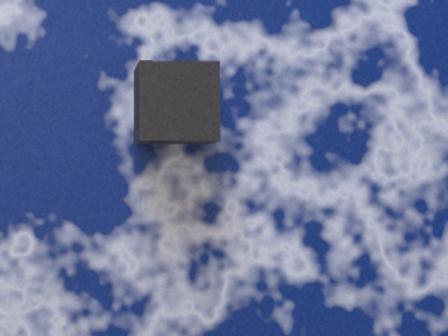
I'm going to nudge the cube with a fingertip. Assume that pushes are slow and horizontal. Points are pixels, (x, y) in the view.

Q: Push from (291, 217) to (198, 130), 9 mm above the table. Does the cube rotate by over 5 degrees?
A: No.
